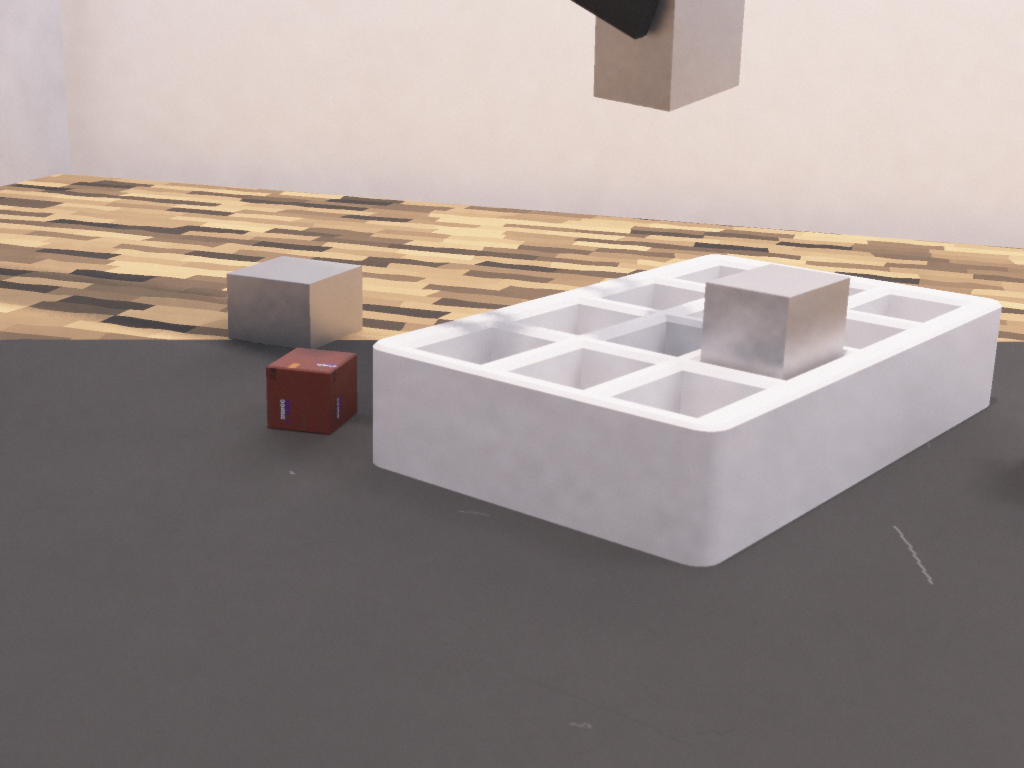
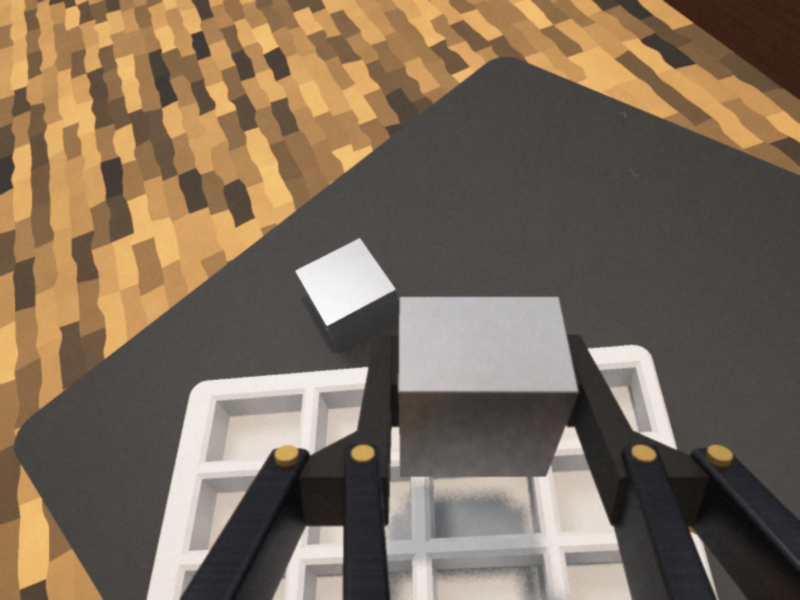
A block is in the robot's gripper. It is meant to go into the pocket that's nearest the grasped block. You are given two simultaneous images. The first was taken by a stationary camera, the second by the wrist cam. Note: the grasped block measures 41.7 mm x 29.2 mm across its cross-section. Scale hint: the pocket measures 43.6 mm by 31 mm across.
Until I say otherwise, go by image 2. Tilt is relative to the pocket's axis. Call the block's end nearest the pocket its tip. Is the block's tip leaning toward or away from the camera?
It's leaning toward the camera.

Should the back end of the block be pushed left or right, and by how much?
Left, 9°

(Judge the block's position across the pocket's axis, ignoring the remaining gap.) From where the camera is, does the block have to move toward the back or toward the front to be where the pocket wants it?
back

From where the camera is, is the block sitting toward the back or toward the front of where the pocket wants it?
front
